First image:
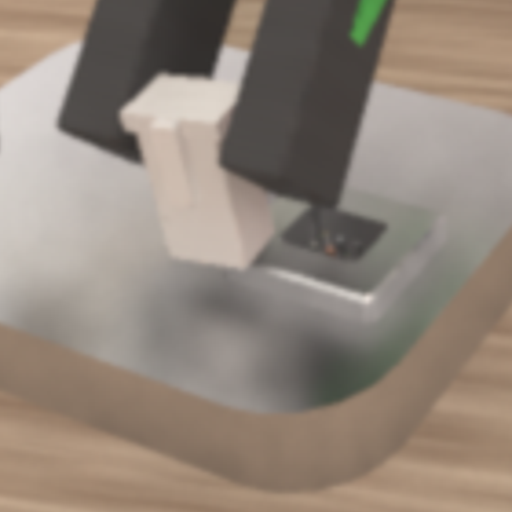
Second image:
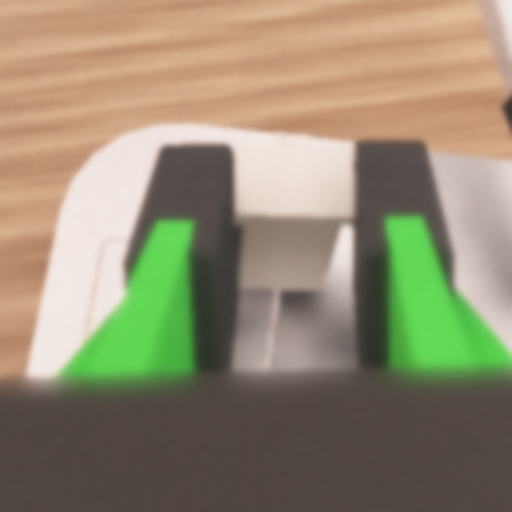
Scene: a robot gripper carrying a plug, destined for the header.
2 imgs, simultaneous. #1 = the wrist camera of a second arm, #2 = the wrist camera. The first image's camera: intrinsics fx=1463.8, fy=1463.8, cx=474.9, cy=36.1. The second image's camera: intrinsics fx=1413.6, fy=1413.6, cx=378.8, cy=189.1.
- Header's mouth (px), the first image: (333, 232)
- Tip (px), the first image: (223, 245)
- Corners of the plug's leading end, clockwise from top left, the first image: (201, 221), (277, 231), (246, 271), (168, 259)
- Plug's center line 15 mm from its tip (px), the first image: (191, 120)
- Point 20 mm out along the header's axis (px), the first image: (314, 63)
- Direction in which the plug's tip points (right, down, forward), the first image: [0.12, 0.87, 0.48]
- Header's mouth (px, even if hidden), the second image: (181, 319)
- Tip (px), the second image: (279, 260)
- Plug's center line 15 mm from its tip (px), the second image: (293, 192)
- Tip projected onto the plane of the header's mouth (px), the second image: (279, 262)
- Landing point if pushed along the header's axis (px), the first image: (223, 249)
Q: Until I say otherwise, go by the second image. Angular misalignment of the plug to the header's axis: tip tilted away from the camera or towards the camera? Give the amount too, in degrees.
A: Towards, 1°
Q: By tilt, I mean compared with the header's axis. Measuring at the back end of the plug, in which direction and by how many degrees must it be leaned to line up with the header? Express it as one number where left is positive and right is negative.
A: +4°
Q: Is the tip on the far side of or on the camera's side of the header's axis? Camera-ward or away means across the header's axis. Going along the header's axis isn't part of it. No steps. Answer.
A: Far side
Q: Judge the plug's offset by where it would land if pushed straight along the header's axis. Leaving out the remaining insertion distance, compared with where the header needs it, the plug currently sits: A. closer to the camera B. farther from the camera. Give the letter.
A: B
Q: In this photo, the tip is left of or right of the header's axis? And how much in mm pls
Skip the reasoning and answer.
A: Right, 10 mm
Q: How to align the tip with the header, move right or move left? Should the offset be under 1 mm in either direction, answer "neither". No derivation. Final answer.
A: Left
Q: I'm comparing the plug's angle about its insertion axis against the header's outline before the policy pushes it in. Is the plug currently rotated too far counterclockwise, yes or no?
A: Yes.
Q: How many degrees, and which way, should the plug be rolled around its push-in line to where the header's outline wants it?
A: 7° clockwise.
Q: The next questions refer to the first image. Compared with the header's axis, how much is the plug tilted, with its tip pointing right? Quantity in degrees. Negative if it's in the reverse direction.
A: +4
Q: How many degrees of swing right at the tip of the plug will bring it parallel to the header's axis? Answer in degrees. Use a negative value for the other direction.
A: -4
